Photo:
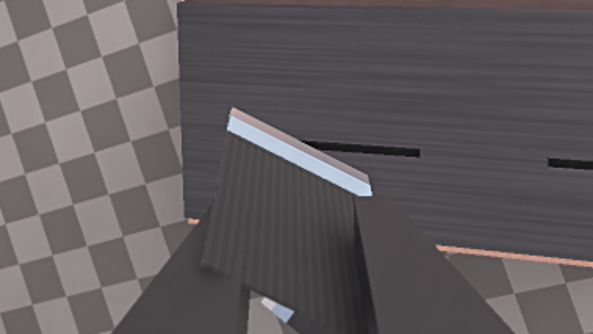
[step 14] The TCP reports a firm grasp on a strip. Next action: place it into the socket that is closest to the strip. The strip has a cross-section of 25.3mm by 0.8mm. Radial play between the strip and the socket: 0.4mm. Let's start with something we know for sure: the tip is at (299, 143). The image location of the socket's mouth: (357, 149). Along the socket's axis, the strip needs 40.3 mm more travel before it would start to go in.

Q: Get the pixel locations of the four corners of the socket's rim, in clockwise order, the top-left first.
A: (297, 141), (418, 150), (418, 157), (298, 148)
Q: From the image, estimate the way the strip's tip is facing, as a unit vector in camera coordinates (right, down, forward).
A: [0.02, -0.15, 0.99]
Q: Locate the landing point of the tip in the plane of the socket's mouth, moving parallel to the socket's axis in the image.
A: (354, 88)
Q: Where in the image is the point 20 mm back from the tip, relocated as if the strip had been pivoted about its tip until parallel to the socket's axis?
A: (258, 183)
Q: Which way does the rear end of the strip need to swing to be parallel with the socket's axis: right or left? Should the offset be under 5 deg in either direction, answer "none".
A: left
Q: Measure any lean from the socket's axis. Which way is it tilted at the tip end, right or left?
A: left
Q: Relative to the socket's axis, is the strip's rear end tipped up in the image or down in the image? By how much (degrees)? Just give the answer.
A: 5 deg down
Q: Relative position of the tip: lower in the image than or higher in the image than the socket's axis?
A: higher
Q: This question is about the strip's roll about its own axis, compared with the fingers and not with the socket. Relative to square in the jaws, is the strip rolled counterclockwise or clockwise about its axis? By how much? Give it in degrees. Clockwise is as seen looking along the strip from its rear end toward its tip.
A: 30 deg clockwise
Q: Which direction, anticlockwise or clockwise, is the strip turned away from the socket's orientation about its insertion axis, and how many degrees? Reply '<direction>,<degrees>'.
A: clockwise,30
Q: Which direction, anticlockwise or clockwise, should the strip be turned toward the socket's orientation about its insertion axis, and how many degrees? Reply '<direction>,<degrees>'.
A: anticlockwise,30
